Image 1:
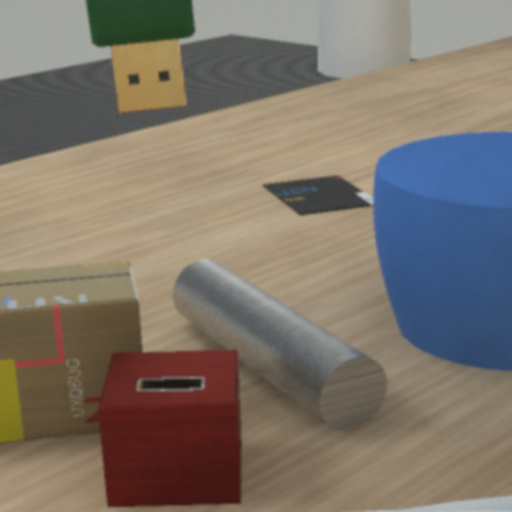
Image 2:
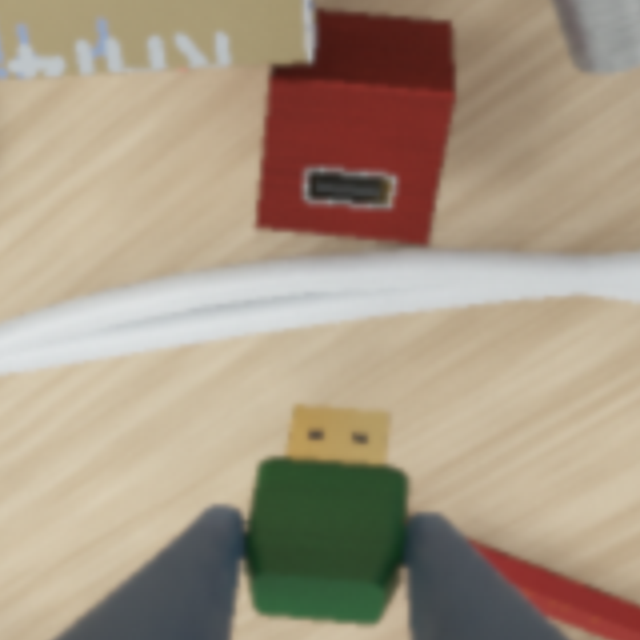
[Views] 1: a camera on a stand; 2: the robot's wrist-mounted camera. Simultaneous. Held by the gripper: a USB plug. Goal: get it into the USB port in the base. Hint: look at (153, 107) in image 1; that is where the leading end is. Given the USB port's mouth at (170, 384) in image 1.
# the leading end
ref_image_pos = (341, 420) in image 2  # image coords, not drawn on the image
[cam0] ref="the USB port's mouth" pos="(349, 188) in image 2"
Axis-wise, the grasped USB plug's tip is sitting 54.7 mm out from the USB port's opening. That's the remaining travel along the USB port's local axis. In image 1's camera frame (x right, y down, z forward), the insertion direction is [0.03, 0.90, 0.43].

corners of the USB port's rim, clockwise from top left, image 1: (140, 379), (202, 378), (201, 388), (138, 390)
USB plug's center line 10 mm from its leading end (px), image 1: (145, 50)
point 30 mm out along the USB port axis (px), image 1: (161, 240)
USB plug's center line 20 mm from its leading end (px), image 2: (326, 531)
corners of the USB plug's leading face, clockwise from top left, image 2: (293, 402), (391, 410), (389, 438), (292, 430)
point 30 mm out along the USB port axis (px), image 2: (345, 308)
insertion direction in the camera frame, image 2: [0.09, -0.69, 0.72]
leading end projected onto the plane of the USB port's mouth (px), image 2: (349, 182)
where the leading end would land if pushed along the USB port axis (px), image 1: (170, 382)
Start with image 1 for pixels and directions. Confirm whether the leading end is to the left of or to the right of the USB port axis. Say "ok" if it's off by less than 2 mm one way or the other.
ok
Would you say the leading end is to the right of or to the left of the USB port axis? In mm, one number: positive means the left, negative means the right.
0.0
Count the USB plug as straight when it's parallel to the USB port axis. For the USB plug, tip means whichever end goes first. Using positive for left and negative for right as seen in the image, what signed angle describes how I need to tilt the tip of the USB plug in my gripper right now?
4°
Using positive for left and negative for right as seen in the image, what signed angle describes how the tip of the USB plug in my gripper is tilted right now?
-4°
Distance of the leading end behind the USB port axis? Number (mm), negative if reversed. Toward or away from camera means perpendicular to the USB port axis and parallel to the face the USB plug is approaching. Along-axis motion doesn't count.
+1.0
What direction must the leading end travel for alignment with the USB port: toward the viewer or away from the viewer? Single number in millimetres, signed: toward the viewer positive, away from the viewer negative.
+1.0
